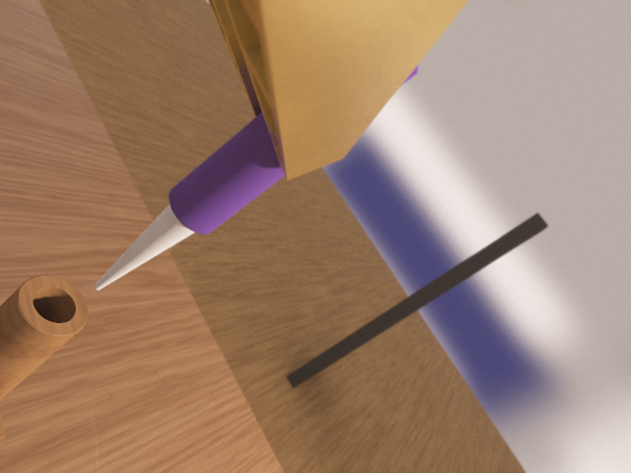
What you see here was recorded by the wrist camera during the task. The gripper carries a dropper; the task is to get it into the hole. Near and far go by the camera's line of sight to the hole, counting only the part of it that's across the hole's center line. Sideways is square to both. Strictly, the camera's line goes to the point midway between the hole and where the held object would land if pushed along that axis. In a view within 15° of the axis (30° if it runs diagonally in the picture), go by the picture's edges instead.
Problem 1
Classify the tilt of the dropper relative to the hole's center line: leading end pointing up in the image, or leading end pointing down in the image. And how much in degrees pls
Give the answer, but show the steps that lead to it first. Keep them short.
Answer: Leading end at (97, 286)
50 mm back along its center line: (202, 202)
If it were straight, that would be at (198, 194)
The difference has a component of 7.6 px down in the image
At about 3.53 px/mm, that's 7.6 / 3.53 = 2.2 mm
Its back end leans asin(2.2 / 50) = 3° that way, so its leading end points up in the image
Answer: 3° up
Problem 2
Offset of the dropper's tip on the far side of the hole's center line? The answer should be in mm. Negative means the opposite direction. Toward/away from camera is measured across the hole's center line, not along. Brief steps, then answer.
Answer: Leading end at (97, 286), hole at (55, 304)
Gap along the axis ≈ 11.9 mm
Pushed straight in, it lands at (76, 306)
Its miss has a component of 12.3 px away from the camera
Scale that way ≈ 2.43 px/mm
Offset = 12.3 / 2.43 = 5.1 mm
Answer: 5.1
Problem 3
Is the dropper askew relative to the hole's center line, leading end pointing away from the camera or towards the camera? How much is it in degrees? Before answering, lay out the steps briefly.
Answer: If it were straight, the dropper would be seen about 48° from end-on
It's seen about 46° from end-on
Its back end leans 48 - 46 = 2° towards the camera, so its leading end points away from the camera
Answer: 2° away
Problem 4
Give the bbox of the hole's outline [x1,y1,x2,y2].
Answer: [32, 286, 75, 323]
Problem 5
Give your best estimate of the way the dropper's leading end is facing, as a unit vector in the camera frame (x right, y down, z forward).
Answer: [-0.78, 0.53, 0.34]
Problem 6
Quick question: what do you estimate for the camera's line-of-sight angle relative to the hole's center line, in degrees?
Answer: 43
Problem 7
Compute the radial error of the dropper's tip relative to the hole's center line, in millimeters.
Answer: 7.1
